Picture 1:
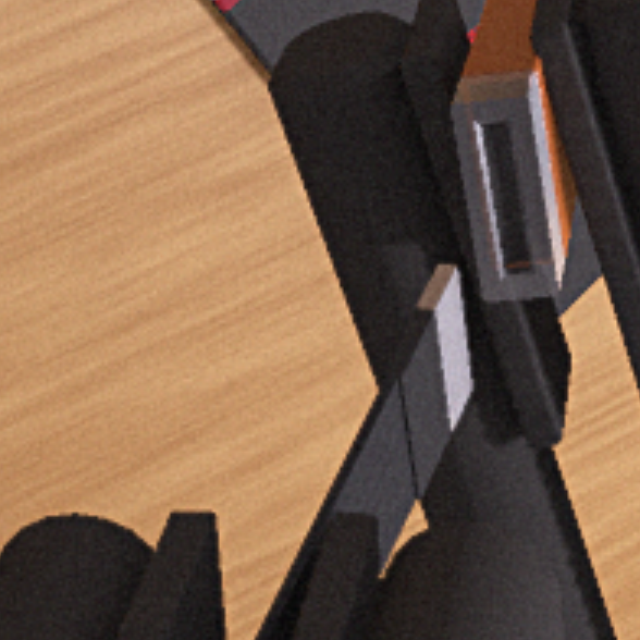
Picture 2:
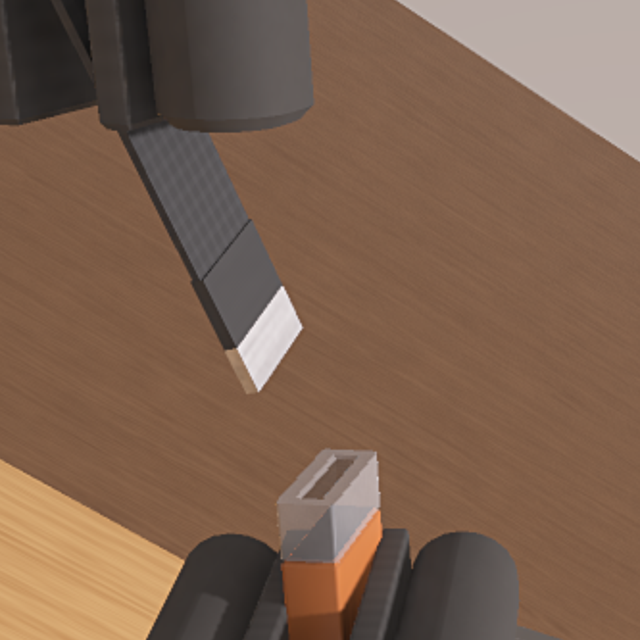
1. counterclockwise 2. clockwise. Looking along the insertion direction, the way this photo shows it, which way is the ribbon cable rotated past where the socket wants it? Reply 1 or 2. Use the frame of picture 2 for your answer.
2

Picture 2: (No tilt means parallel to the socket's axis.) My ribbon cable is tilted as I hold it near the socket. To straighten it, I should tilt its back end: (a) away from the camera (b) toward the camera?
a

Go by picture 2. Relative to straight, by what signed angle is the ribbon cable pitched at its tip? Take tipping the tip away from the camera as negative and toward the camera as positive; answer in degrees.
-9.9°

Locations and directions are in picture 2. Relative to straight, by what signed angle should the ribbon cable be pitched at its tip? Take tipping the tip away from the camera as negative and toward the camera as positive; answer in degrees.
+9.9°

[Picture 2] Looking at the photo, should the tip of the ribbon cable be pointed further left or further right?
It should be pointed further left.

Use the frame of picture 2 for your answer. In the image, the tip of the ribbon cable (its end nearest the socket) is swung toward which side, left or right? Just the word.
right

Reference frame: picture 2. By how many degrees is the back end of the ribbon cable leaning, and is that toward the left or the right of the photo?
18.9°, toward the left.

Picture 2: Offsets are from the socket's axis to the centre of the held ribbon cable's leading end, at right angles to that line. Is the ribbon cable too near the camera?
Yes

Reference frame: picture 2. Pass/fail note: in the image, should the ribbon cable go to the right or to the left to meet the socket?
To the right

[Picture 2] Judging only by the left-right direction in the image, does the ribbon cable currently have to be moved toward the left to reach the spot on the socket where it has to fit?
No
